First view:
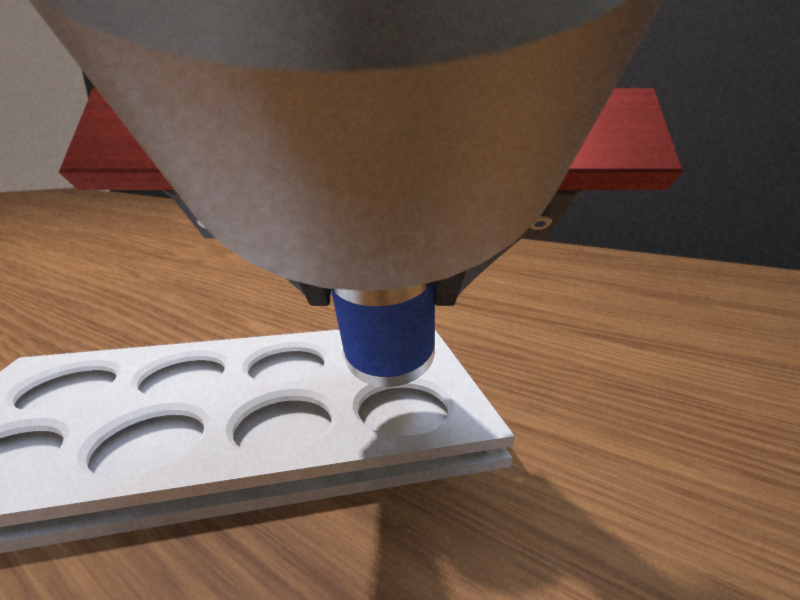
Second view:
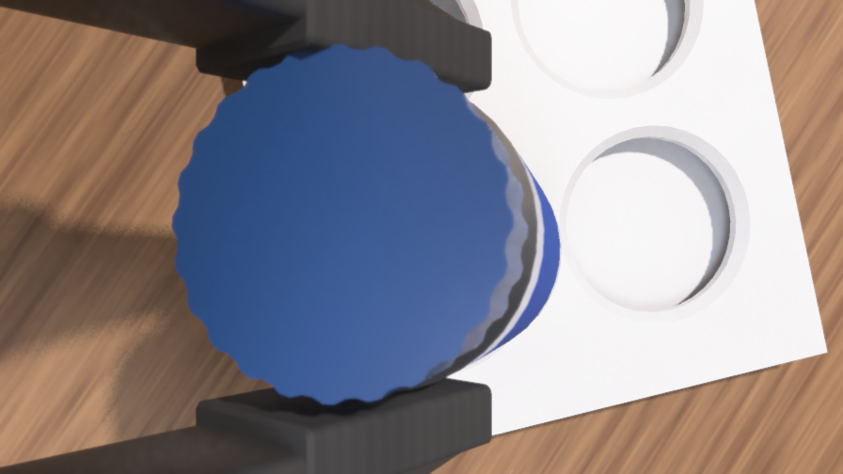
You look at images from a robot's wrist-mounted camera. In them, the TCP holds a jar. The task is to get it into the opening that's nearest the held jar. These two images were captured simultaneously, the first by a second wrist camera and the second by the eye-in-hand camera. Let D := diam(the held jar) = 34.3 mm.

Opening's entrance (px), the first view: [402, 402]
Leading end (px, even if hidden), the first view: [390, 355]
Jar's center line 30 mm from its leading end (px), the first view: [384, 294]
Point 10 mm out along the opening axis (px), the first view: [403, 380]
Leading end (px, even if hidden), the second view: [459, 251]
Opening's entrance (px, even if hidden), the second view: [434, 274]
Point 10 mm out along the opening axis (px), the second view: [440, 277]
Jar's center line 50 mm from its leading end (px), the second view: [369, 230]
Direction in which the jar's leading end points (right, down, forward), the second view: [0.24, 0.06, 0.97]
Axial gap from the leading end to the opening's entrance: 20.1 mm
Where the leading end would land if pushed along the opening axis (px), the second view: [445, 249]
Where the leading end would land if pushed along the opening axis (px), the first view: [390, 399]

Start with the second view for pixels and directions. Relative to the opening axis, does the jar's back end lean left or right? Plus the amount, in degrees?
Left, 19 deg

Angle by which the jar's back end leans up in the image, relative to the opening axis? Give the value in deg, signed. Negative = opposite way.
4

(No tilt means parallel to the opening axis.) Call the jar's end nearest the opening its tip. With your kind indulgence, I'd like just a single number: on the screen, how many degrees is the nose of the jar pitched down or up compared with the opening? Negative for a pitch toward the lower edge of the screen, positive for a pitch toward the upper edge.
-4°

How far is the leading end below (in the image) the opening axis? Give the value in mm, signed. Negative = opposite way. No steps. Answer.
-5.0

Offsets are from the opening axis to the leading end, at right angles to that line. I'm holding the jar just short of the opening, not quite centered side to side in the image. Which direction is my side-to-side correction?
Leftward.

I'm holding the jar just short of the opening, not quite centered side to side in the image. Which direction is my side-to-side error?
Rightward.
